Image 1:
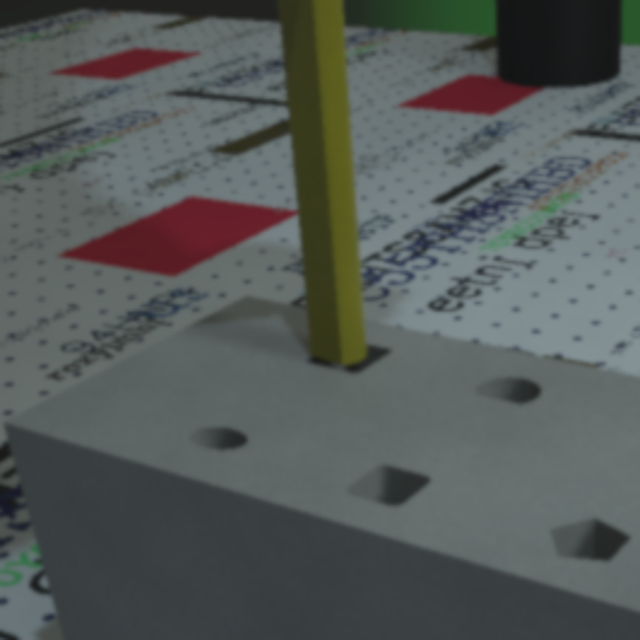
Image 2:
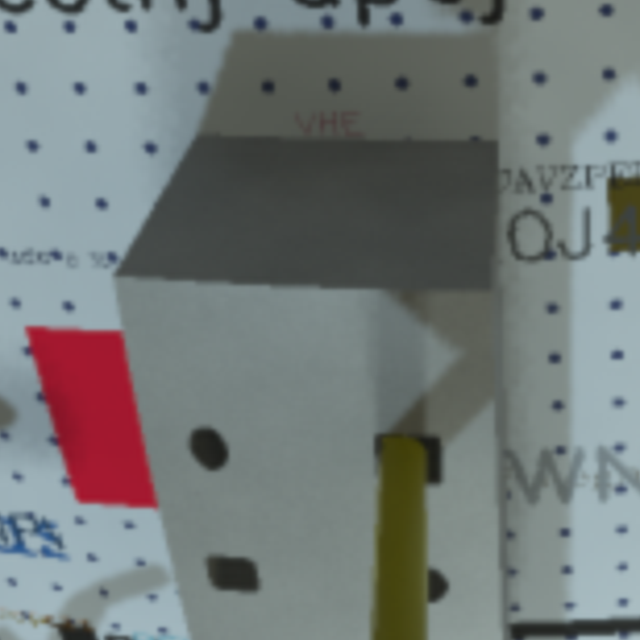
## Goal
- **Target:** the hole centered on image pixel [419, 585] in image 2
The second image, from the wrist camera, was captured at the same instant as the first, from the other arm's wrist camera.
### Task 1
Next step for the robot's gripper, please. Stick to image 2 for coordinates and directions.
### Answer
Tilt the held D-shaped peg's tail end 4° to the left and 2° away from the viewer, pivoting on its tip. Roll it 11° anticlockwise, as seen from its tail end. Move the held D-shaped peg 5.3 mm to the right and 27.0 mm away from the viewer. Then guide it straight in.
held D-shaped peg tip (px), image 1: [338, 355]
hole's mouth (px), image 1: [508, 391]
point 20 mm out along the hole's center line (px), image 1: [505, 246]
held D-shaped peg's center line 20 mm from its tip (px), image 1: [327, 214]
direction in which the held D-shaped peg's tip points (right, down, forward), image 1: [0.02, 0.86, 0.51]
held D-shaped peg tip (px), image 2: [397, 457]
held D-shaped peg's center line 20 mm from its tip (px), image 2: [394, 549]
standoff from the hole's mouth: 0.4 mm
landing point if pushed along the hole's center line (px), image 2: [397, 455]
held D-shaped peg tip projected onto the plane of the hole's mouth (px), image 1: [338, 358]
